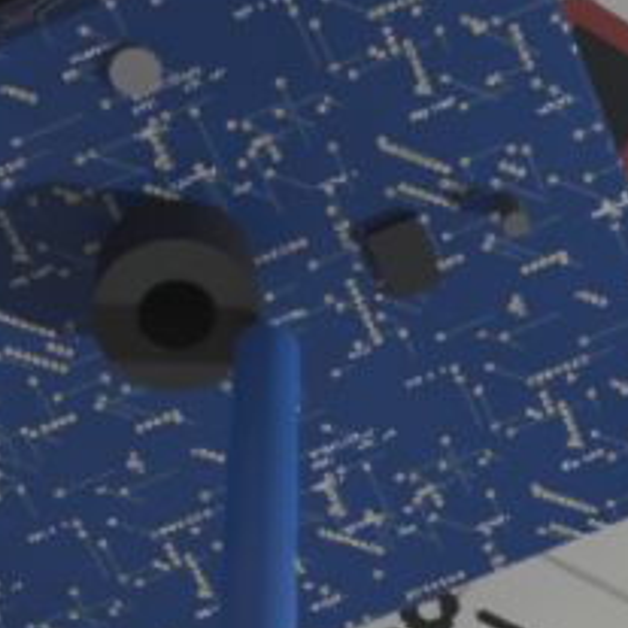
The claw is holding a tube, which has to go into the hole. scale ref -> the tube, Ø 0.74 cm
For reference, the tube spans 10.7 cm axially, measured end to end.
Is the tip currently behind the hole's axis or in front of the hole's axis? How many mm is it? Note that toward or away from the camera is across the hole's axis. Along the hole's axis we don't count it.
behind, 3.0 mm
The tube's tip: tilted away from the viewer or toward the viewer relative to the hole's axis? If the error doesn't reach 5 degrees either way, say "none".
toward
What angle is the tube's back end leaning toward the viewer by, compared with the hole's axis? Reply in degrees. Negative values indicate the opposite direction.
-6
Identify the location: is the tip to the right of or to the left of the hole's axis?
right
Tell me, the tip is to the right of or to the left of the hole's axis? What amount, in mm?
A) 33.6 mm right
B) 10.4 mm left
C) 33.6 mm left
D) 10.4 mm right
D
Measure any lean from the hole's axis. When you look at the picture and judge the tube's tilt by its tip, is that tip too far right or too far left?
The tip is too far right.
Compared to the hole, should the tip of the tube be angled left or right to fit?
Left.
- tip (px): (266, 349)
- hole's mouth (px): (176, 317)
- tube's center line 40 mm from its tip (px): (259, 558)
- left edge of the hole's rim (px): (137, 317)
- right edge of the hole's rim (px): (215, 316)
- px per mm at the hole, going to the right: 8.7
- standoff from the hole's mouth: 2.9 mm
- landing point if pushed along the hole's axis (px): (266, 339)
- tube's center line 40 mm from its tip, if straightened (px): (277, 522)
